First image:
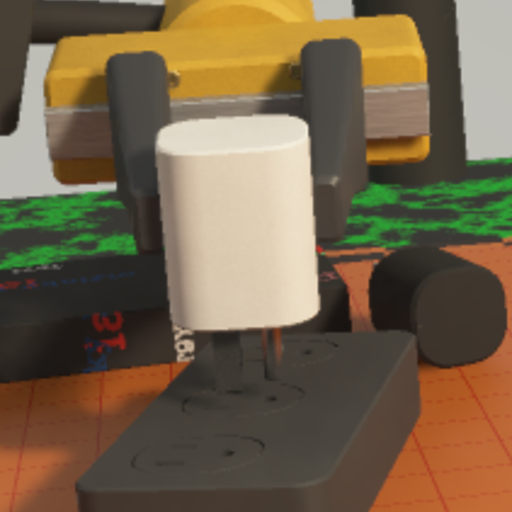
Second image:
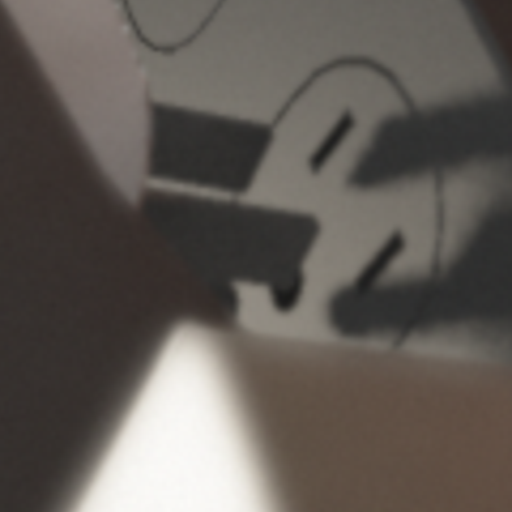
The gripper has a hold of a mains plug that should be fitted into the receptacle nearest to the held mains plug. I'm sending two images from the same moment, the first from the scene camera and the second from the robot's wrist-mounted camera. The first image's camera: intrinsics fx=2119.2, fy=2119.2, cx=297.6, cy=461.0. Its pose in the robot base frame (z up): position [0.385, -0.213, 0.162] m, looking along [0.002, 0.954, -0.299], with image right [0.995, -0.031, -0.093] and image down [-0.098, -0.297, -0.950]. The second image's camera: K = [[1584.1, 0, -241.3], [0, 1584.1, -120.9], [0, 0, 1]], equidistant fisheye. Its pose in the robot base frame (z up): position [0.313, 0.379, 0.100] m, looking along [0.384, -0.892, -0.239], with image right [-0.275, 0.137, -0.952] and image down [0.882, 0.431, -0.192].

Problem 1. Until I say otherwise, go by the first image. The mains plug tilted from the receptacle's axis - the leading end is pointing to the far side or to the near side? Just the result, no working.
far side
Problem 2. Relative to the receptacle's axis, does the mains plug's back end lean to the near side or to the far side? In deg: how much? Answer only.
near side, 7°
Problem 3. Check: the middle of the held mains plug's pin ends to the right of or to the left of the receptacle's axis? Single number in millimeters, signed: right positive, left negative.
+2.5
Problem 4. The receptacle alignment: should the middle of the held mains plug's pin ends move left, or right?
left
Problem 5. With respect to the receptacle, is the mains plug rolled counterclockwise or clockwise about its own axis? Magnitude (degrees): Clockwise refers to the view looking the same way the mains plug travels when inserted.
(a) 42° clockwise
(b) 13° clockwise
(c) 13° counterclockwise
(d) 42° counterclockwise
c
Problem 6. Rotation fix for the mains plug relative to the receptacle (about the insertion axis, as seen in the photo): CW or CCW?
CW
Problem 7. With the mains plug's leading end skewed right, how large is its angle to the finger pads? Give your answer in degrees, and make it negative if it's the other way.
0
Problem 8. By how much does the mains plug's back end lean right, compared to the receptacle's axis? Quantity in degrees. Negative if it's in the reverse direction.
+1
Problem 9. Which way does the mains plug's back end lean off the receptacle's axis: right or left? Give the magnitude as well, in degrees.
right, 1°
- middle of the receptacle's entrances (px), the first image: [242, 400]
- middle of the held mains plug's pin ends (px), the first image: [250, 380]
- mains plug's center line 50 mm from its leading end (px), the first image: [235, 183]
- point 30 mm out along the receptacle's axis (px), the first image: [230, 281]
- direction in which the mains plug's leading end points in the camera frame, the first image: [0.06, 0.91, 0.41]
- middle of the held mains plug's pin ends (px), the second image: [257, 254]
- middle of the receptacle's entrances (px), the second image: [322, 240]
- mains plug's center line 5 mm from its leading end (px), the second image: [203, 246]
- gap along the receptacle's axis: 5.0 mm
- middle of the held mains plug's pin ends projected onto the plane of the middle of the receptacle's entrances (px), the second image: [306, 259]
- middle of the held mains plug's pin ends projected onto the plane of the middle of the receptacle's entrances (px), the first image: [252, 399]
